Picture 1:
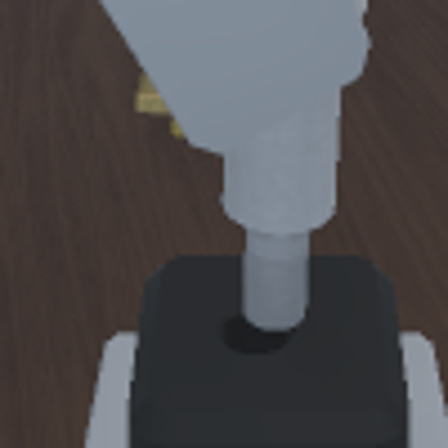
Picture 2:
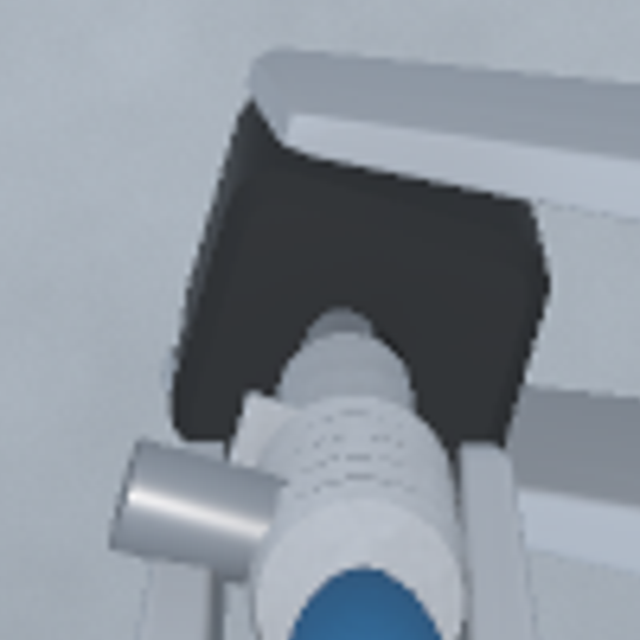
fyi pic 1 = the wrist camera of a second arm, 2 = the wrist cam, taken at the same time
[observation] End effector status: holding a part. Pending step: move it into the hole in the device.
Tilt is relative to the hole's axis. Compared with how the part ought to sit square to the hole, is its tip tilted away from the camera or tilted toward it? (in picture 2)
Away from the camera

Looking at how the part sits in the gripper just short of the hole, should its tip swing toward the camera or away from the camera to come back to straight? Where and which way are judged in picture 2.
Its tip should swing 2° toward the camera.

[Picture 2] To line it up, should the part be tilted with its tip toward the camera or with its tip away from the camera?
Tilt it 2° with its tip toward the camera.

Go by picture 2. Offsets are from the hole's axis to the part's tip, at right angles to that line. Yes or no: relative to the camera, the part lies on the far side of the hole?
No

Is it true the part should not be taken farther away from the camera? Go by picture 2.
No

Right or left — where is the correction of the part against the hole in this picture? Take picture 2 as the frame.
Right
